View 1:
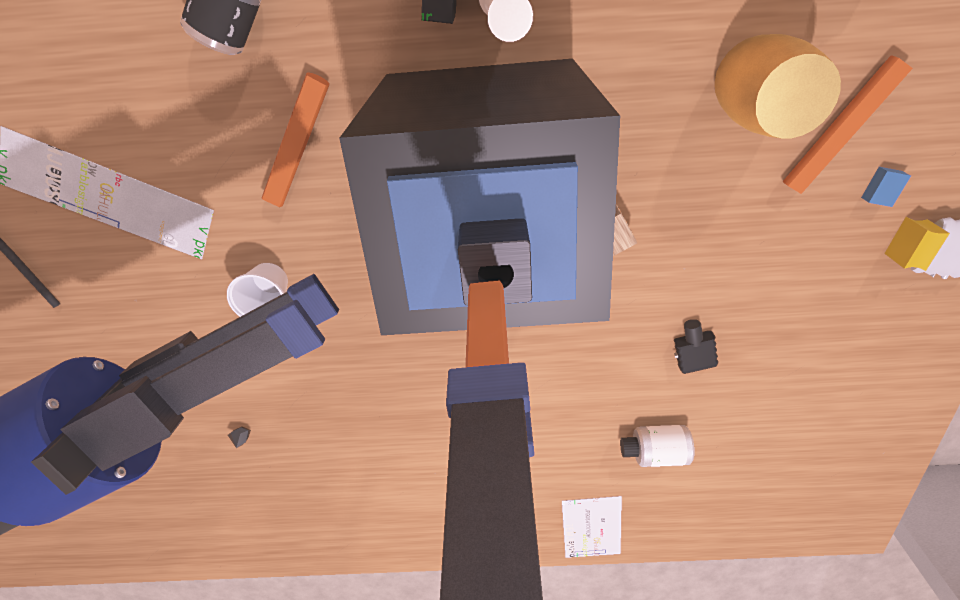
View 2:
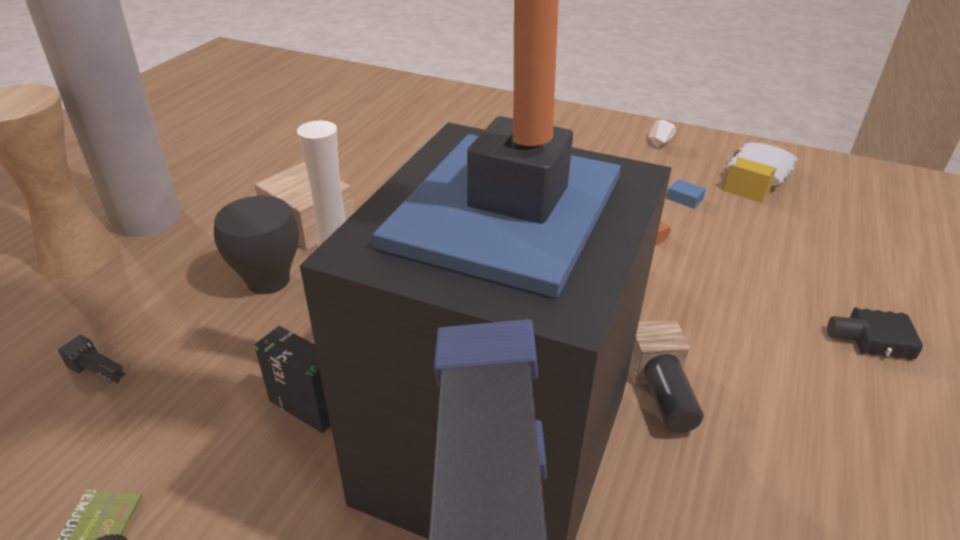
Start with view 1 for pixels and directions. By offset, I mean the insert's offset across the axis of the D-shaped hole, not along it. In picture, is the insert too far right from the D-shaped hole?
No

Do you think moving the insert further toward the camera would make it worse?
No

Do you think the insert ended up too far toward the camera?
No

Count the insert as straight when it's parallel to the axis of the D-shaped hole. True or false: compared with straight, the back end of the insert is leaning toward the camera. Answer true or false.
true
